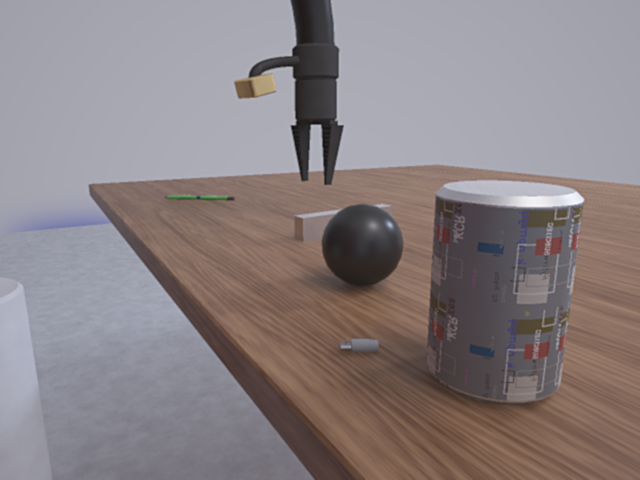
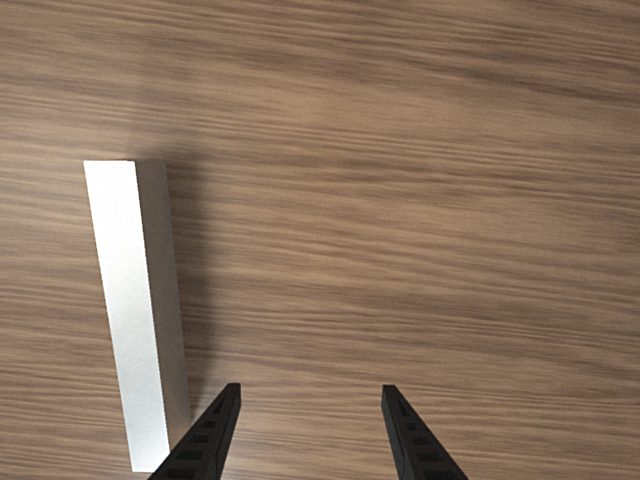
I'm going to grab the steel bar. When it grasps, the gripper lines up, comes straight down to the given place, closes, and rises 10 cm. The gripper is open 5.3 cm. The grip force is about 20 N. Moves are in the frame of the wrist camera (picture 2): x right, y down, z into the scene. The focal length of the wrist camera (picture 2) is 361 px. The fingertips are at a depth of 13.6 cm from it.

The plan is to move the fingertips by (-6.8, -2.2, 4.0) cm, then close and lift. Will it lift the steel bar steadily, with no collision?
Yes

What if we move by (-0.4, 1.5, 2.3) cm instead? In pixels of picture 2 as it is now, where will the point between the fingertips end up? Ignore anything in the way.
(303, 407)
